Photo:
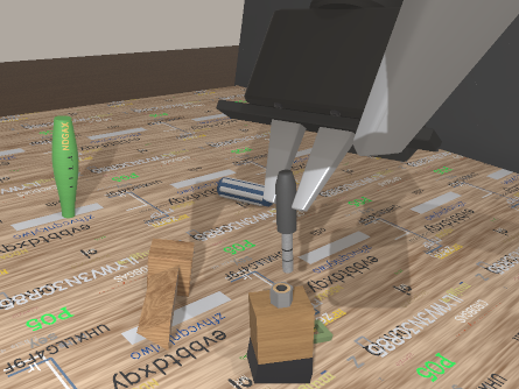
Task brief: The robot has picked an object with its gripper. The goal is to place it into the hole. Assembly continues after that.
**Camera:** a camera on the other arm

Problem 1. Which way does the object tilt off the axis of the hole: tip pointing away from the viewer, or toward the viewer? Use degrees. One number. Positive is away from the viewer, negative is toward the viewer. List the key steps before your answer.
If it were straight, the object would be seen about 56° from end-on
It's seen about 54° from end-on
Its back end leans 56 - 54 = 2° toward the viewer, so its tip points away from the viewer
Answer: +2
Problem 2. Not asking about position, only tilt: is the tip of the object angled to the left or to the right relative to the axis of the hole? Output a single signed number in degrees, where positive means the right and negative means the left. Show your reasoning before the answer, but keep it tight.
Tip at x=287, y=271
50 mm back along its center line: x=286, y=198
If it were straight, that would be at x=288, y=196
The difference has a component of 2.5 px to the left
At about 1.86 px/mm, that's 2.5 / 1.86 = 1.3 mm
Its back end leans asin(1.3 / 50) = 1° that way, so its tip points to the right
Answer: +1
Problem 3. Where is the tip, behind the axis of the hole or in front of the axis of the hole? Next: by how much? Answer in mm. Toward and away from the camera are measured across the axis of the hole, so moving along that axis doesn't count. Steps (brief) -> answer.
Tip at x=287, y=271, hole at x=281, y=288
Gap along the axis ≈ 14.7 mm
Pushed straight in, it lands at x=287, y=290
Its miss has a component of 2.5 px toward the viewer
Scale that way ≈ 0.94 px/mm
Offset = 2.5 / 0.94 = 2.7 mm
Answer: In front, 2.7 mm
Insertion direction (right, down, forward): [0.12, 0.83, 0.54]
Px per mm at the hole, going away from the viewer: 0.9
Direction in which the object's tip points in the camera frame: [0.15, 0.81, 0.56]
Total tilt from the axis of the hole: 2 degrees
